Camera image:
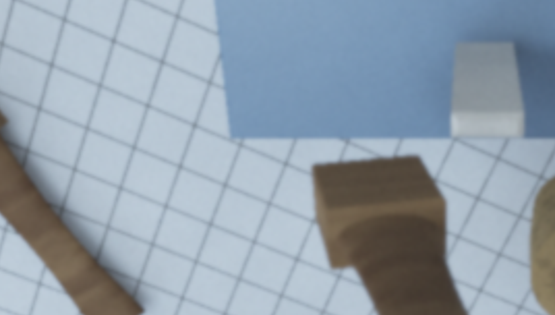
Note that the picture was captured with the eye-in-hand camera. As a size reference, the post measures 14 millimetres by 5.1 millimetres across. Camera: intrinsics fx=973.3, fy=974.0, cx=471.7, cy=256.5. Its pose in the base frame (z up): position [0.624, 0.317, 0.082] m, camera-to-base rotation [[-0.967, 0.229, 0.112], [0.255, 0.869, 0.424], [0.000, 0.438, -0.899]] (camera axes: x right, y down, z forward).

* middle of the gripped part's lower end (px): [367, 186]
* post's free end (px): [487, 127]
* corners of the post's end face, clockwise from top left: [457, 121], [517, 121], [517, 133], [457, 133]
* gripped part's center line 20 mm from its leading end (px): [387, 231]
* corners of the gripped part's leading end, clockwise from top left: [310, 162], [420, 152], [421, 208], [314, 219]
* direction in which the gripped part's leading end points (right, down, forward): [-0.26, -0.44, 0.86]
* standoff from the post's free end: 14.0 mm
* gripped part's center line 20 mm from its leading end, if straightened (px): [355, 231]
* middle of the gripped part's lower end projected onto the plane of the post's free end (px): [374, 159]

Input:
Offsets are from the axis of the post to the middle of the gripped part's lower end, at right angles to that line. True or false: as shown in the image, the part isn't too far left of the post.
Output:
False

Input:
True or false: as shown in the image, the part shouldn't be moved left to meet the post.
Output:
True

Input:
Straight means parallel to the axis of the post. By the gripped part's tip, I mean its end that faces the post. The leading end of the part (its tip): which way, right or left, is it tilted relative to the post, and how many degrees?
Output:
Left, 14.8°

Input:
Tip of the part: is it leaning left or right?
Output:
Left.

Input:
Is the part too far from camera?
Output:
Yes

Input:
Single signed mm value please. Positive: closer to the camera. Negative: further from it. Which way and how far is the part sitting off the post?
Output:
-9.3

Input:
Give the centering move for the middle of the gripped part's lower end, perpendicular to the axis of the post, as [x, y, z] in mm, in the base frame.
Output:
[-23.0, -0.7, 0.0]

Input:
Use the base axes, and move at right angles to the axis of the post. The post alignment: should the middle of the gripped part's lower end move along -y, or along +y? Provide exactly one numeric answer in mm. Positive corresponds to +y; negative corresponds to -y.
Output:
-0.7

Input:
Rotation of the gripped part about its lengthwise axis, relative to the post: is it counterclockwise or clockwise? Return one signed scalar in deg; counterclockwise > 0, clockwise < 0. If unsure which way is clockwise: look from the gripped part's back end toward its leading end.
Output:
0.0

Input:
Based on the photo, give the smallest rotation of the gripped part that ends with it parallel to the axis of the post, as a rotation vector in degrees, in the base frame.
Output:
[5, 14, 0]
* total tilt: 14.8°
